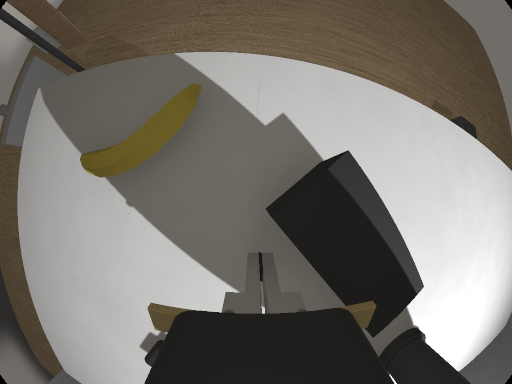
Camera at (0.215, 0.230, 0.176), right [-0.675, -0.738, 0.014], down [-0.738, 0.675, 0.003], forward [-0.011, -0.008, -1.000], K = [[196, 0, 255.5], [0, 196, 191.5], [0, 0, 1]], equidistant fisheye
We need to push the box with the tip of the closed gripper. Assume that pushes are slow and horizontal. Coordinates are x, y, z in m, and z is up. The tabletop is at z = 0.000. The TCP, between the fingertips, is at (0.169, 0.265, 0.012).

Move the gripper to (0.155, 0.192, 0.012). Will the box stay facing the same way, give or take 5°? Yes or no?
No

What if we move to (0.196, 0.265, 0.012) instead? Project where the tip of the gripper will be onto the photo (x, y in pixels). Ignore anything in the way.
(238, 236)

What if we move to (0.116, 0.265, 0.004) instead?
(295, 290)

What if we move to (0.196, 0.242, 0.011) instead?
(257, 218)
